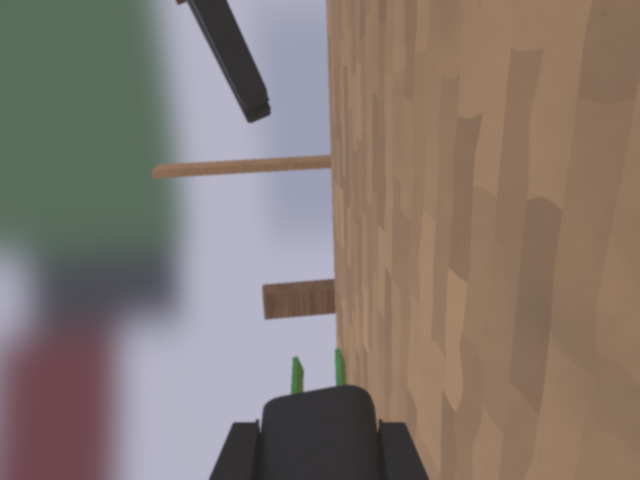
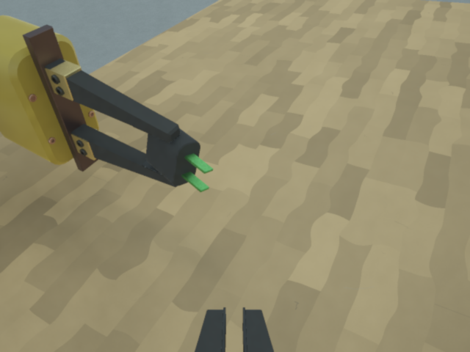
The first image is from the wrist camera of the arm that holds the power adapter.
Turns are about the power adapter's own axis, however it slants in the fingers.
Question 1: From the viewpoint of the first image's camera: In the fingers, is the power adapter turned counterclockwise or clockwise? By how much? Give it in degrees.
Counterclockwise, 16°

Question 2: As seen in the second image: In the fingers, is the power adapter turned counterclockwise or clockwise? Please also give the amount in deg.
Clockwise, 16°

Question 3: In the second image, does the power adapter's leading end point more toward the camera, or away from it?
Toward
